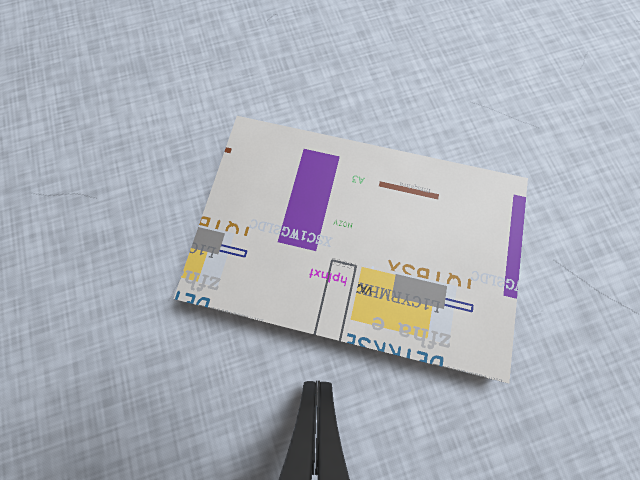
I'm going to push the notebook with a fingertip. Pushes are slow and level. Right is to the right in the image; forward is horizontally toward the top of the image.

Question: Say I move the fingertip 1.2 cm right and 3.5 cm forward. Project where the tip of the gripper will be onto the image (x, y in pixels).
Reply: (345, 293)

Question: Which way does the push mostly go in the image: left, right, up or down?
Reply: up

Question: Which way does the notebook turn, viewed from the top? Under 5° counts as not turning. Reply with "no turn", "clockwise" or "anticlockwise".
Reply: no turn
